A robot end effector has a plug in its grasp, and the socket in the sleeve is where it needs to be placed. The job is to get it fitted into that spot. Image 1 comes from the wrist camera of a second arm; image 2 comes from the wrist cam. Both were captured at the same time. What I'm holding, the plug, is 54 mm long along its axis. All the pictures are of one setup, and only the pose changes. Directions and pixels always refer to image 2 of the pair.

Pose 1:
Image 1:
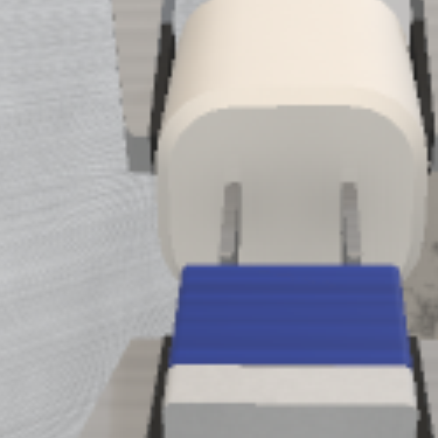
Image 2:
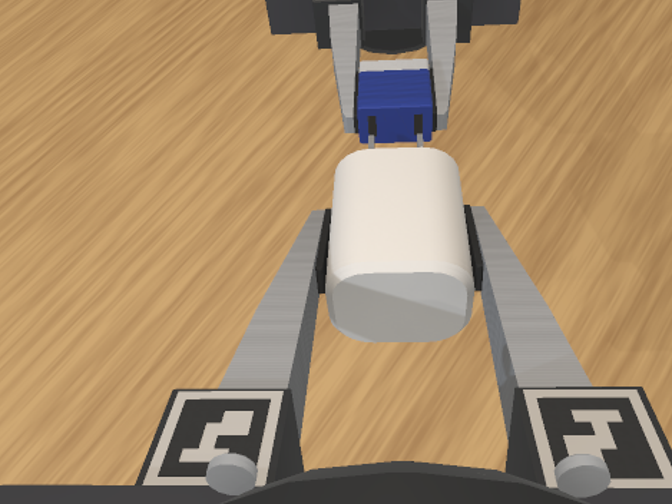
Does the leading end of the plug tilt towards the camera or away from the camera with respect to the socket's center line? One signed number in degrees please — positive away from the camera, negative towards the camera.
0
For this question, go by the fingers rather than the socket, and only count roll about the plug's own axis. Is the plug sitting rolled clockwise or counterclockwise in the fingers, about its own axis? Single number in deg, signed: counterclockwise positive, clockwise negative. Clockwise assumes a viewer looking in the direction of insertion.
0
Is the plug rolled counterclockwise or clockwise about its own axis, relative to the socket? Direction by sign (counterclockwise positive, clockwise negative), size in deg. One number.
0
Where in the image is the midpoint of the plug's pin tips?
[395, 143]
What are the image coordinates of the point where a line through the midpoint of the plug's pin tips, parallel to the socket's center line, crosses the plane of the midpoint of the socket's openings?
[395, 125]

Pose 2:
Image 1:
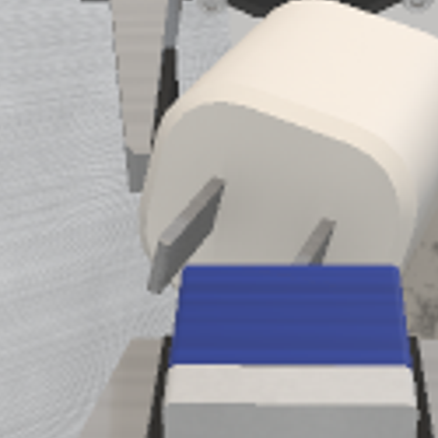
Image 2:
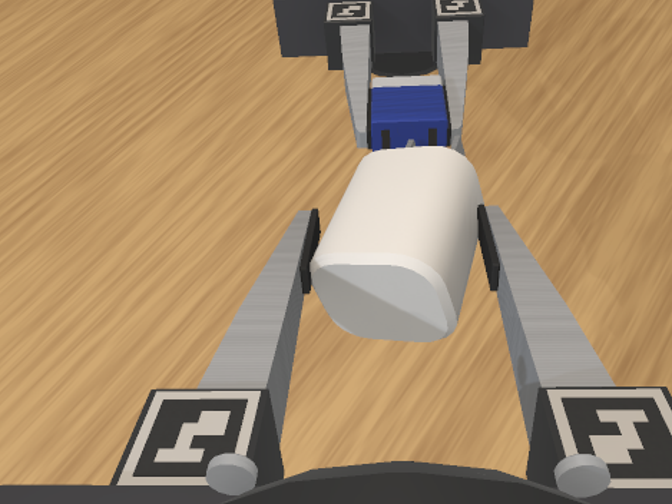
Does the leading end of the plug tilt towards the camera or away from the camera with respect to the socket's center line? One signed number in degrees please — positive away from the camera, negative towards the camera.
-1
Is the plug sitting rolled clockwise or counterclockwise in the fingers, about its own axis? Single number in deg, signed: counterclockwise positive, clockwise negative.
15
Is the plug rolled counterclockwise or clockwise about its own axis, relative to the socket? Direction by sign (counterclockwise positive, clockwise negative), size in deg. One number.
15
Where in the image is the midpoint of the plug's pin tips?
[437, 146]
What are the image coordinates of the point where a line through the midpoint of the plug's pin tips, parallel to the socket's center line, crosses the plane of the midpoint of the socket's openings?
[435, 136]

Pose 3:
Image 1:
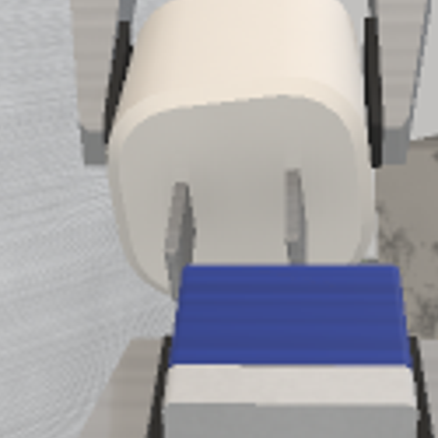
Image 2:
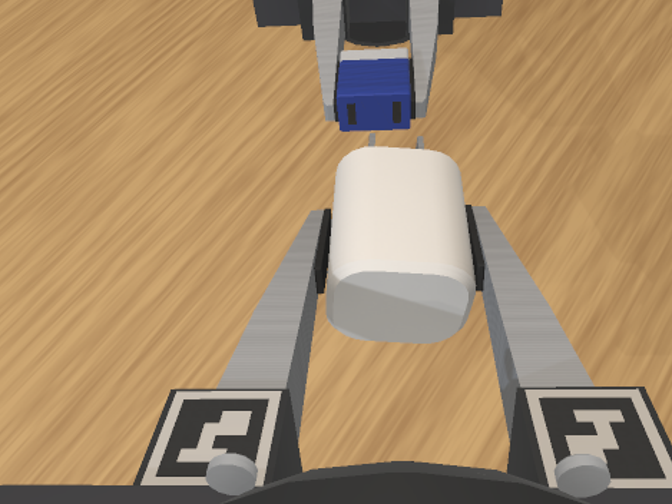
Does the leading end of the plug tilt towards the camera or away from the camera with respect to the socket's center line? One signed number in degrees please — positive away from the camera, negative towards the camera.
0
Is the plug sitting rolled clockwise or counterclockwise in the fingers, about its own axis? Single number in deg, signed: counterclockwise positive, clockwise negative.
-7
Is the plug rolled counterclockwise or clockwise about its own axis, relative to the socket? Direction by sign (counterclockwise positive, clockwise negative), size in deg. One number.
-7
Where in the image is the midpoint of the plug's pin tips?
[395, 143]
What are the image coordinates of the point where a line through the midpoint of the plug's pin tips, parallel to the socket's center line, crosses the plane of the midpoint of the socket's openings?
[394, 116]
